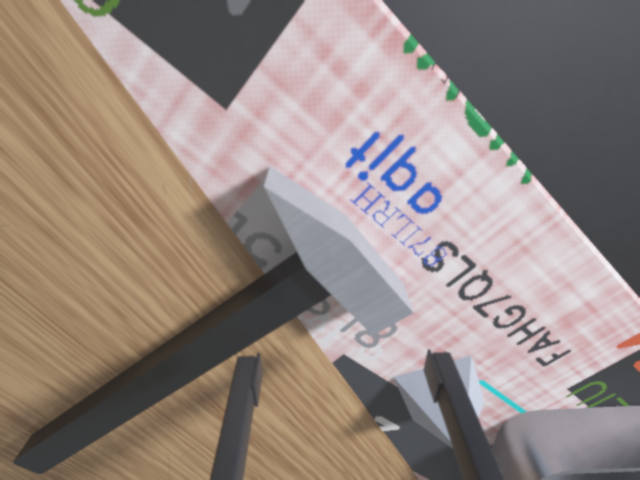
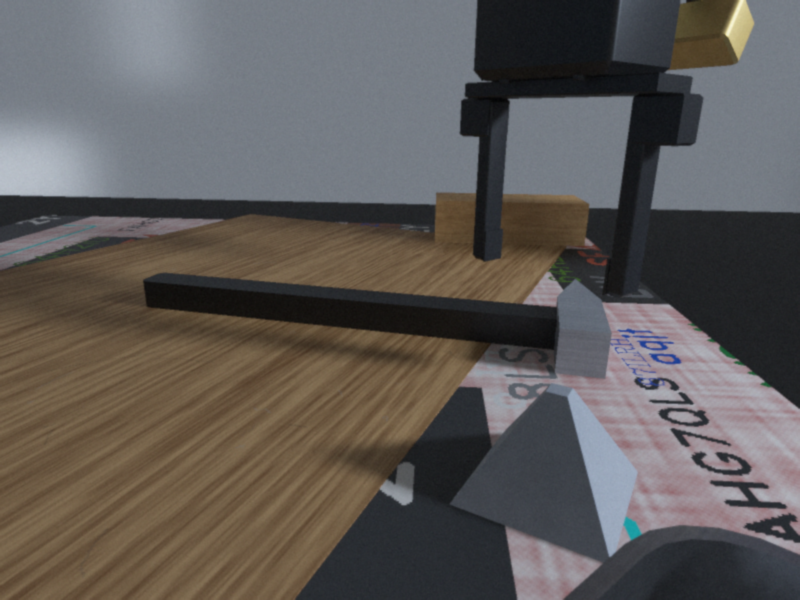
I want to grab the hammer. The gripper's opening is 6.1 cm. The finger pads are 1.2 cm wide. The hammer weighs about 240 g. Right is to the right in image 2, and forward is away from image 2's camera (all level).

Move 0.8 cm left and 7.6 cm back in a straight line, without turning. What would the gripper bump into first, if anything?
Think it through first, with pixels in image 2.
Path of the gripper's tip: [545, 274] to [584, 343]
Height above the table: 3.9 cm to 3.9 cm
Nothing is in the way.
Answer: Nothing
